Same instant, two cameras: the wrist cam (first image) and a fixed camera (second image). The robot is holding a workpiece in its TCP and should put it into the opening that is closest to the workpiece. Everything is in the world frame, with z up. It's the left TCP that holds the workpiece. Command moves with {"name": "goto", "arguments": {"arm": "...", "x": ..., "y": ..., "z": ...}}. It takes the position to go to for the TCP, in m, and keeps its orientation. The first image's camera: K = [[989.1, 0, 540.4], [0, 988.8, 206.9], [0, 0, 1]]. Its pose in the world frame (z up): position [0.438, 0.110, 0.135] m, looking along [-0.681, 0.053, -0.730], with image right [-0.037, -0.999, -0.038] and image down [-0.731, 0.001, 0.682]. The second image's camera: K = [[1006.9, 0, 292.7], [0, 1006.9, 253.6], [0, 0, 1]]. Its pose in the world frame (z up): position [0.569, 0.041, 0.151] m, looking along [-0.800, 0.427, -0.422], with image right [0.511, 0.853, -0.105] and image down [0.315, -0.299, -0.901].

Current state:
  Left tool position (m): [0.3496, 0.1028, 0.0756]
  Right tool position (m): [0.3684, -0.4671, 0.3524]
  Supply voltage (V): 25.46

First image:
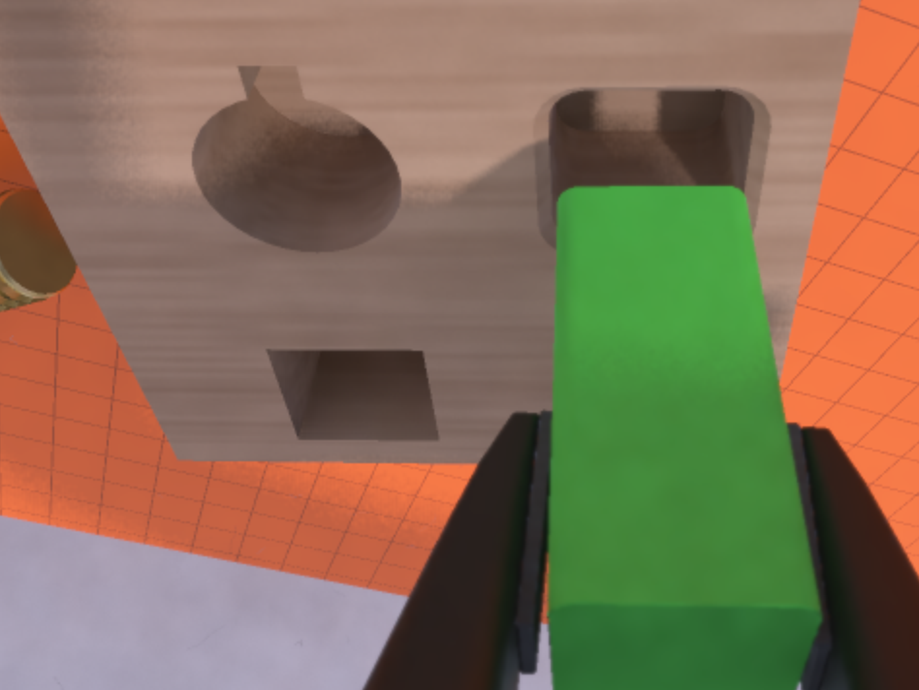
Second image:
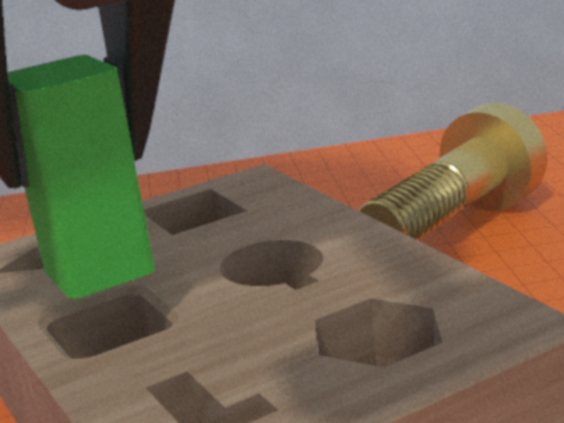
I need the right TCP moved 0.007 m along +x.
{"name": "goto", "arguments": {"arm": "right", "x": 0.3754, "y": -0.4671, "z": 0.3524}}
